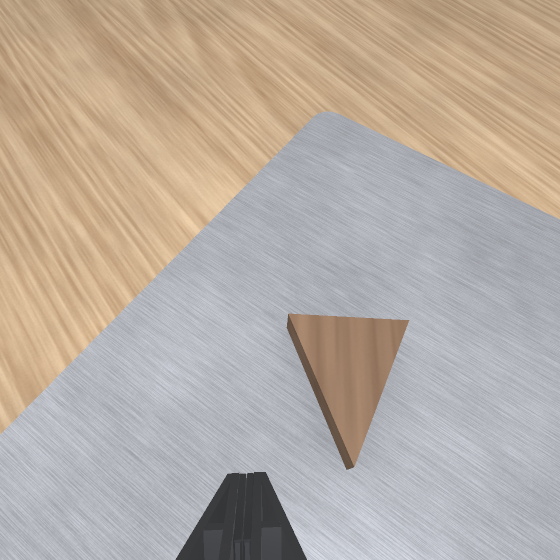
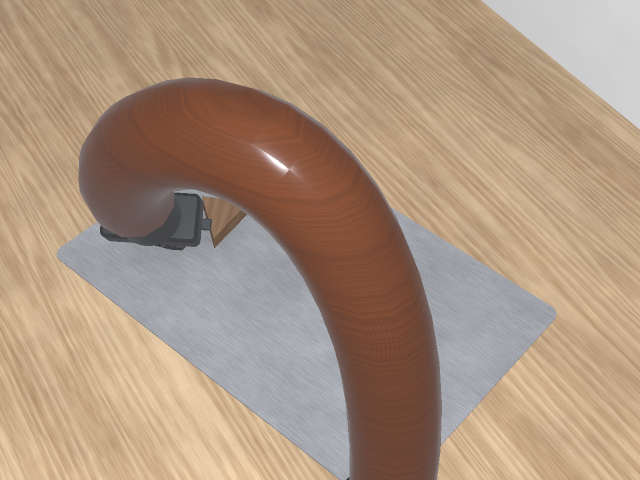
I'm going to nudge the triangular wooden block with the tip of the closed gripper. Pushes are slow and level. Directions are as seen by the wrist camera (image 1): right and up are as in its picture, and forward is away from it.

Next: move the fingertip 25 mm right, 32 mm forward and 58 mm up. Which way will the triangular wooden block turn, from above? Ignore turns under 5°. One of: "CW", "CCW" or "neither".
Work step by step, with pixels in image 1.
The push goes from (247, 491) to (315, 304).
In image 1, it goes mostly up.
The center of mass is at (346, 367).
The push's line passes left of the center of mass.
Pushing up, left of the center of mass, turns it clockwise.
Answer: CW

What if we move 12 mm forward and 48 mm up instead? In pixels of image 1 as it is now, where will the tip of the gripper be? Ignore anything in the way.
(250, 336)
